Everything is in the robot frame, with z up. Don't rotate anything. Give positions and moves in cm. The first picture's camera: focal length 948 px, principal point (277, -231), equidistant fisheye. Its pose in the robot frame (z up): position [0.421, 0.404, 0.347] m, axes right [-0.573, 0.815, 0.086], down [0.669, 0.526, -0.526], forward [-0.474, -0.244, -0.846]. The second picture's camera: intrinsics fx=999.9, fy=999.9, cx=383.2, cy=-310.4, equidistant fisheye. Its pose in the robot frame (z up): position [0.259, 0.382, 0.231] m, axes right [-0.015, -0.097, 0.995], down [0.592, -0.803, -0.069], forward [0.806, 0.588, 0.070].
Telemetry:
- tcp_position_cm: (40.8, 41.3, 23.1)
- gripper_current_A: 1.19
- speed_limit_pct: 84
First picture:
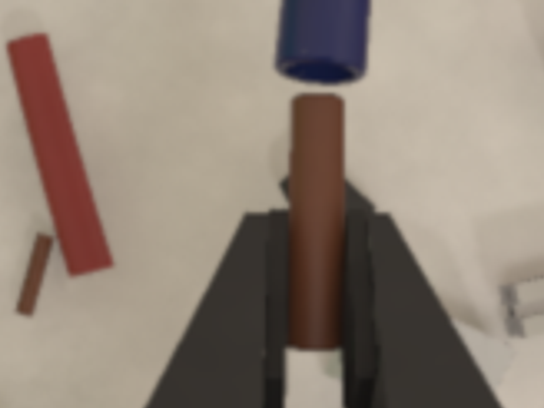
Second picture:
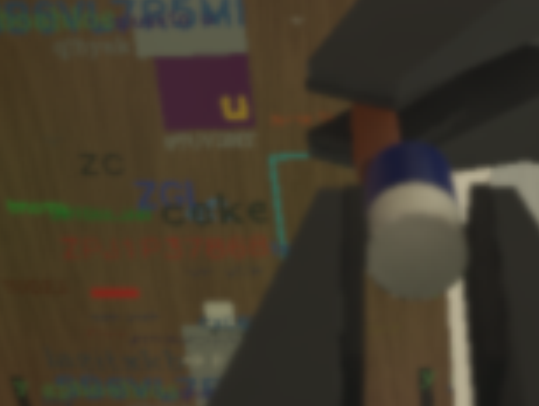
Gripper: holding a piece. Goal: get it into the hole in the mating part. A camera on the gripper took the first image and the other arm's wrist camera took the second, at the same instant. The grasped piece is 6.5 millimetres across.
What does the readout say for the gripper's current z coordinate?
23.1 cm

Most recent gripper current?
1.19 A

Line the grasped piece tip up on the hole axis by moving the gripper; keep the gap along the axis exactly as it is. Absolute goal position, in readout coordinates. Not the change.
(40.8, 41.3, 23.5)
